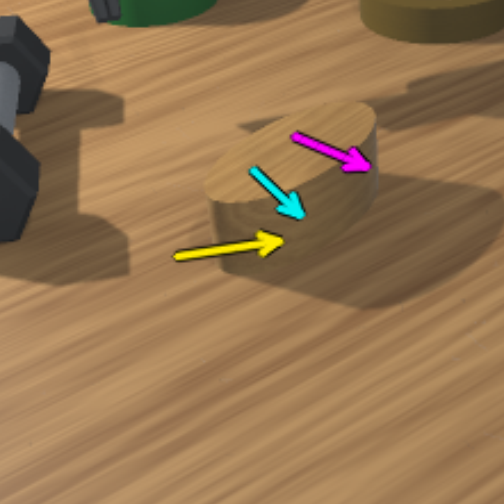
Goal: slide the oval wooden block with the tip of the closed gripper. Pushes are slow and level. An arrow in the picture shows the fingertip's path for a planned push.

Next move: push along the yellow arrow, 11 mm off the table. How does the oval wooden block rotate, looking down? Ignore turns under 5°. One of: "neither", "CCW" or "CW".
CCW

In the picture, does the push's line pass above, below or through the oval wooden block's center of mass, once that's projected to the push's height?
Below it

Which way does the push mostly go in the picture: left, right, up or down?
right

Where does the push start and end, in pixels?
From (177, 256) to (278, 241)
